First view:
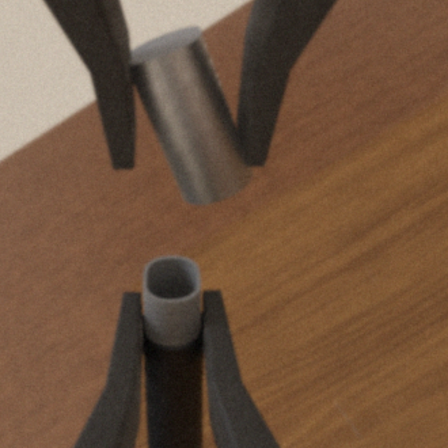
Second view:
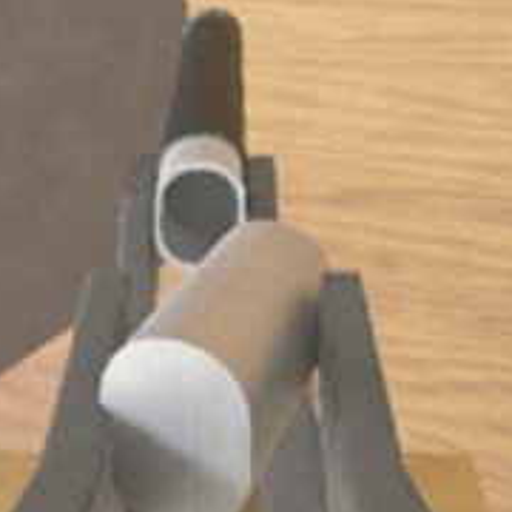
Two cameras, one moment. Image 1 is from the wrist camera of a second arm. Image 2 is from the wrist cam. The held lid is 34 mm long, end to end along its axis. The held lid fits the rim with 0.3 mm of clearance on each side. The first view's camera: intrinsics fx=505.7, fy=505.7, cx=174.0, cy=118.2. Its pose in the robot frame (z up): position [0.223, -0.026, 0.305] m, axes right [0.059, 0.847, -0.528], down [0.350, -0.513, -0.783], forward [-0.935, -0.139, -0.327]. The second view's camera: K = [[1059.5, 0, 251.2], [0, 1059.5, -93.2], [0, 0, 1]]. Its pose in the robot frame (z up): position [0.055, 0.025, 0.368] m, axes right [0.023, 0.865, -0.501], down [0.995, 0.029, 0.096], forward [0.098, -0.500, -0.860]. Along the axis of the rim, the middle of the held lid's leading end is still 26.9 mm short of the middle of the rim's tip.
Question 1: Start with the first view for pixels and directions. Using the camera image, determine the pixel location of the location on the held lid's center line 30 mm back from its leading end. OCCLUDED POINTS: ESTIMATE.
(169, 60)

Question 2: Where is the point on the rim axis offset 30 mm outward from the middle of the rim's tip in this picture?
(169, 168)

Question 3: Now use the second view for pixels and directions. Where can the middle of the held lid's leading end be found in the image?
(273, 294)

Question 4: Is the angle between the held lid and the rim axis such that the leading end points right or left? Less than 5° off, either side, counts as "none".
Right

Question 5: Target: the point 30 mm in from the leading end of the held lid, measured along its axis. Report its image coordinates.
(186, 416)

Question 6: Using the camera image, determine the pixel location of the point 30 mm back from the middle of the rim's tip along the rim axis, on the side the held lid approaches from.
(192, 306)

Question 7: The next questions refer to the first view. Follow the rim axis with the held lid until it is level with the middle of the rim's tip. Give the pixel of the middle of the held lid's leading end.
(214, 275)

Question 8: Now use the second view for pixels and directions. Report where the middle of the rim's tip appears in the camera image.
(199, 217)

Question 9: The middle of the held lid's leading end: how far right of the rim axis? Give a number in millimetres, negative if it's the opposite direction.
+11

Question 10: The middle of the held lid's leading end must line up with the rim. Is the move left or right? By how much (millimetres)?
Left, 11 mm

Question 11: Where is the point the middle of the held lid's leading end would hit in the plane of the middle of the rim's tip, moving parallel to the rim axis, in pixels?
(267, 216)

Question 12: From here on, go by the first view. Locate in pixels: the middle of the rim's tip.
(171, 277)

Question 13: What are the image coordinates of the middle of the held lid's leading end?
(216, 179)

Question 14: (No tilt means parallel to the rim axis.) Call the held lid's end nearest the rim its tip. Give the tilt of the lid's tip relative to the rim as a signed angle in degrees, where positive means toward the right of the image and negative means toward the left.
+20°

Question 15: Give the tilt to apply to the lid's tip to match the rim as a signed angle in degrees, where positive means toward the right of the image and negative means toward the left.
-20°
